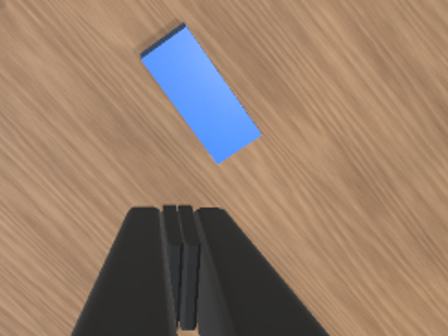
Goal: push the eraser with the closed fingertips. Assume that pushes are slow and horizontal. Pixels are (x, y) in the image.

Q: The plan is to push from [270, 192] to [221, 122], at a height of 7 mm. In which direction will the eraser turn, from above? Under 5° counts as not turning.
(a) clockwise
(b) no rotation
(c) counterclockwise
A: b
